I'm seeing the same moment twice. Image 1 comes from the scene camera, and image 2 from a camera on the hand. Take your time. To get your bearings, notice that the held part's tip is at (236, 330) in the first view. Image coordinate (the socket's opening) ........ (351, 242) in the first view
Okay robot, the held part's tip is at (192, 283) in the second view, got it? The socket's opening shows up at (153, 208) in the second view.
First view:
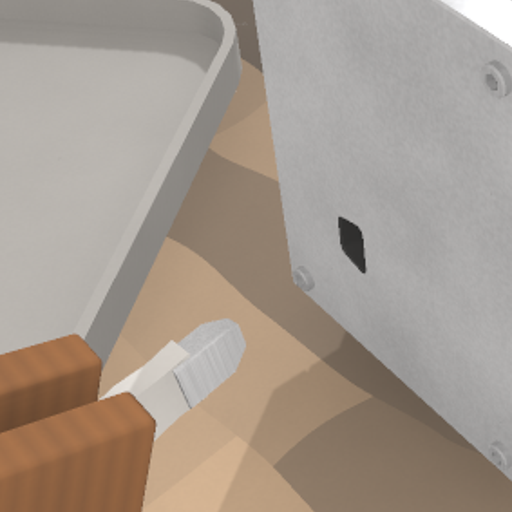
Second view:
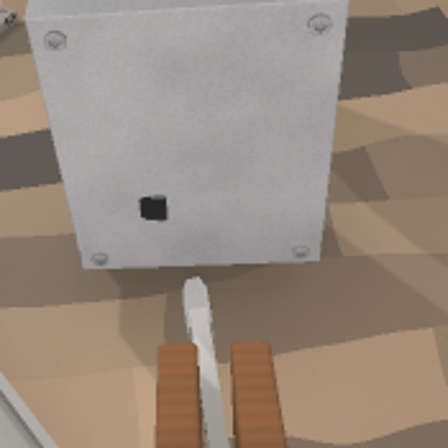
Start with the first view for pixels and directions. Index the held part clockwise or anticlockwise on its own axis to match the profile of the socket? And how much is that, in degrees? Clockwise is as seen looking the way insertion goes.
0°
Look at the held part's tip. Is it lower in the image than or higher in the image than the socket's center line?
Lower
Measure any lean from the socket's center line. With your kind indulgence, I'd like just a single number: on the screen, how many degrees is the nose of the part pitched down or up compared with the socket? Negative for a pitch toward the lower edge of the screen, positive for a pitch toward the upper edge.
+9°
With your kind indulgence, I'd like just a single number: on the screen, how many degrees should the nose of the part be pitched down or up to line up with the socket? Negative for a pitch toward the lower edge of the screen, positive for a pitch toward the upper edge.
-9°
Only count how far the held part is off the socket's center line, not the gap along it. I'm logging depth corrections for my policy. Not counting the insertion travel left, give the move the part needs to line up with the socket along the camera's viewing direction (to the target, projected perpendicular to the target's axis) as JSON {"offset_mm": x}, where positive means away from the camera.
{"offset_mm": 10.9}
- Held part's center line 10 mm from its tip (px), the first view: (179, 376)
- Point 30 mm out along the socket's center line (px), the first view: (188, 337)
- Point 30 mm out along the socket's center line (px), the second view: (152, 314)
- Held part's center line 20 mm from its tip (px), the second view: (207, 375)
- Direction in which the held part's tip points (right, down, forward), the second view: [-0.08, -0.73, 0.68]
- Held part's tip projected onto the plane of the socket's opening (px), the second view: (188, 189)
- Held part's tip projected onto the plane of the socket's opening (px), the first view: (383, 243)
